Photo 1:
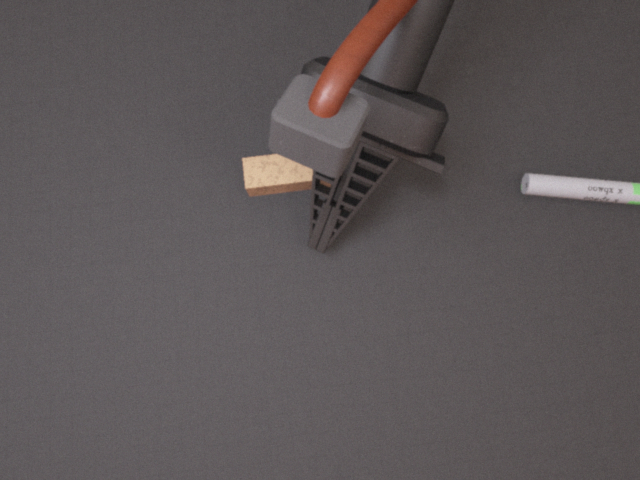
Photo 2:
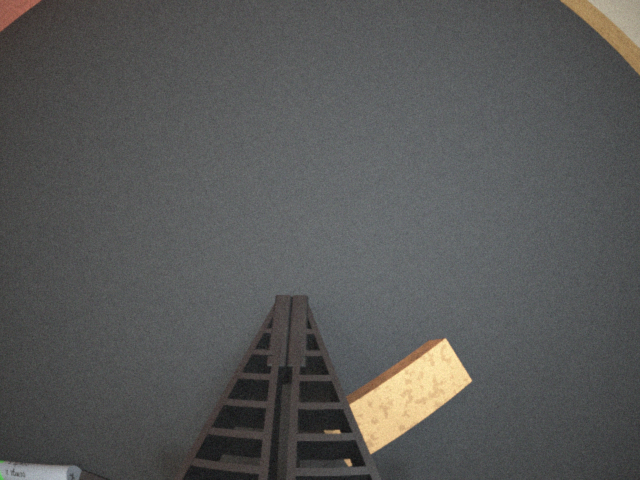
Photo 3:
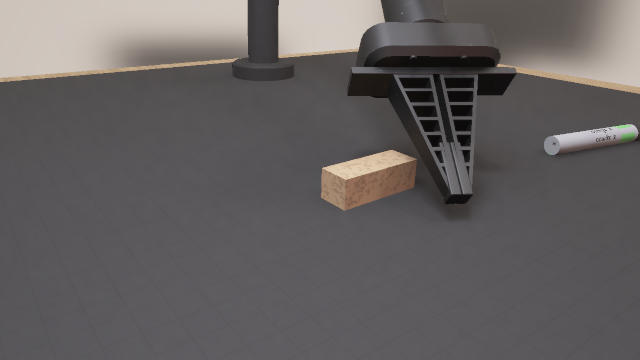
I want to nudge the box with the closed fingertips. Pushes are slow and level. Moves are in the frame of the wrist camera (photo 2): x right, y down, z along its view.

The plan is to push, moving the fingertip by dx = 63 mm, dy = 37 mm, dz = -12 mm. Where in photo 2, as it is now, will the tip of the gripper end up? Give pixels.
(435, 386)

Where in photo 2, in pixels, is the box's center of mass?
(394, 400)

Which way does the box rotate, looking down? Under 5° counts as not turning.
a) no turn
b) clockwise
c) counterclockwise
b

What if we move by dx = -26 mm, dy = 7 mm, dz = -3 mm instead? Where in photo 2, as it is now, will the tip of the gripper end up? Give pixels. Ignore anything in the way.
(234, 321)

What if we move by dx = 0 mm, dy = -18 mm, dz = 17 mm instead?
(295, 262)
